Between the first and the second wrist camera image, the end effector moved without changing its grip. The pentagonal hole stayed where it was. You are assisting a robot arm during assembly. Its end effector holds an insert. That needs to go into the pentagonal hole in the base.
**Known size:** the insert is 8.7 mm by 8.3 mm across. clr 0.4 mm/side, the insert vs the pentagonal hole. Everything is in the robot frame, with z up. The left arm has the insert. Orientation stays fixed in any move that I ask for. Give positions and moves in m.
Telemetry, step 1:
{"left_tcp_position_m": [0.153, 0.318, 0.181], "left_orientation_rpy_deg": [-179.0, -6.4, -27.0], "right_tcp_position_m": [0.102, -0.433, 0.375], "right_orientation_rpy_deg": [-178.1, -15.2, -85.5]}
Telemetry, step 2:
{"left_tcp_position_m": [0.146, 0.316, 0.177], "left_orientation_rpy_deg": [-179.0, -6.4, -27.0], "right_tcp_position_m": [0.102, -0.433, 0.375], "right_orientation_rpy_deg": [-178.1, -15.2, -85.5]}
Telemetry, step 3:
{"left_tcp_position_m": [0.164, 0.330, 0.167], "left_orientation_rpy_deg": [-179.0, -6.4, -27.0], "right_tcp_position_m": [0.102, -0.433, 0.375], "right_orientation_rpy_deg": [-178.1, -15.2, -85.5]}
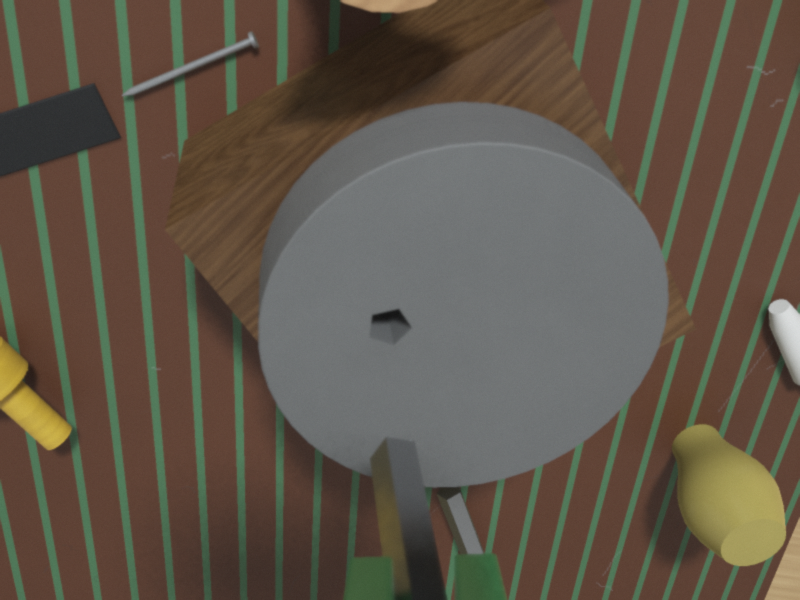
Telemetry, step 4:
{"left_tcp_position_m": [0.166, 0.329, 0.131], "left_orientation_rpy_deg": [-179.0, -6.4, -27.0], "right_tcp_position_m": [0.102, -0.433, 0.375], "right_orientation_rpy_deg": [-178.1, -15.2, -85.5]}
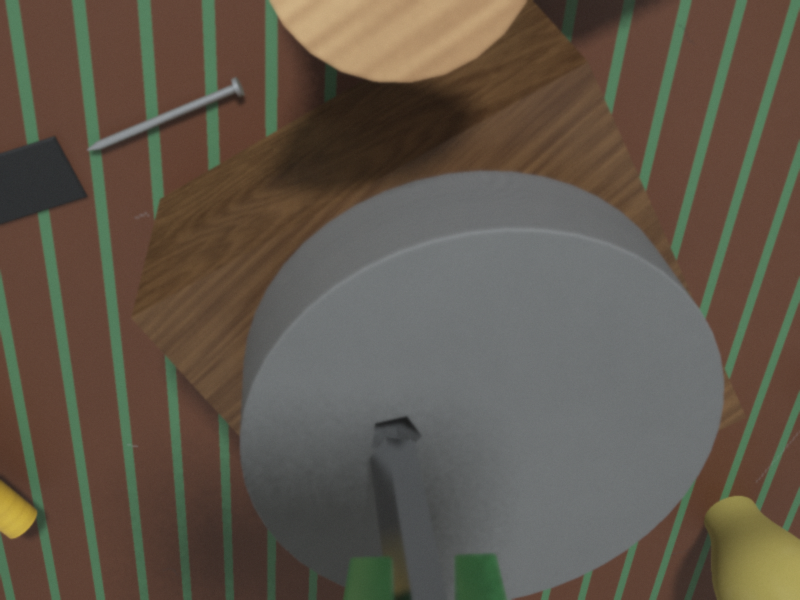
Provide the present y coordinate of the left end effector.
0.329 m
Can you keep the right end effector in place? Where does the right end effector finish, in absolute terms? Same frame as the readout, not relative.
[0.102, -0.433, 0.375]
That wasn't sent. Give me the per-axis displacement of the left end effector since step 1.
[0.013, 0.011, -0.050]
